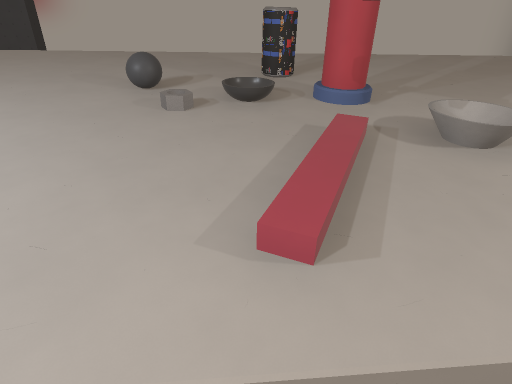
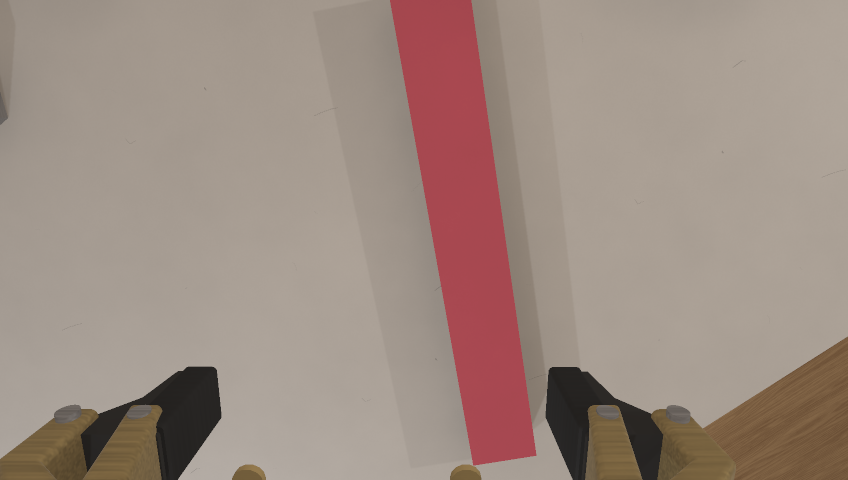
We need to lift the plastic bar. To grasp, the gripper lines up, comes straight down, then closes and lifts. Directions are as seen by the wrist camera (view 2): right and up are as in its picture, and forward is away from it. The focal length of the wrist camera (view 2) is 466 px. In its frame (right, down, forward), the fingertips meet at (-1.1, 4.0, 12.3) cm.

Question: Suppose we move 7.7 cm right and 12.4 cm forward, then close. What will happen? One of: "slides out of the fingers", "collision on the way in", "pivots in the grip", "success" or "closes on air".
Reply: collision on the way in

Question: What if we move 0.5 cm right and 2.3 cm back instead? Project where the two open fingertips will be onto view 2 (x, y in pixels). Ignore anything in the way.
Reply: (195, 428) and (596, 428)

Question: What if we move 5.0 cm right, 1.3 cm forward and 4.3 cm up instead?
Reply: (412, 231) and (707, 231)

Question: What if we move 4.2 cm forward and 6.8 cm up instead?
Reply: (271, 160) and (515, 161)

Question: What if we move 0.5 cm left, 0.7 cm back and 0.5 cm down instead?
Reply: (188, 421) and (535, 421)

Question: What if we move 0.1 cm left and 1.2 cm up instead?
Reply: (217, 348) and (543, 348)

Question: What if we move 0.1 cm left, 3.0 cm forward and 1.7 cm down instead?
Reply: (256, 414) and (518, 414)

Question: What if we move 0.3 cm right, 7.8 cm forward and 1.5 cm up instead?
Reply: (306, 298) and (506, 298)

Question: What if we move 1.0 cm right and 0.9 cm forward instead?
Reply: (271, 380) and (574, 380)
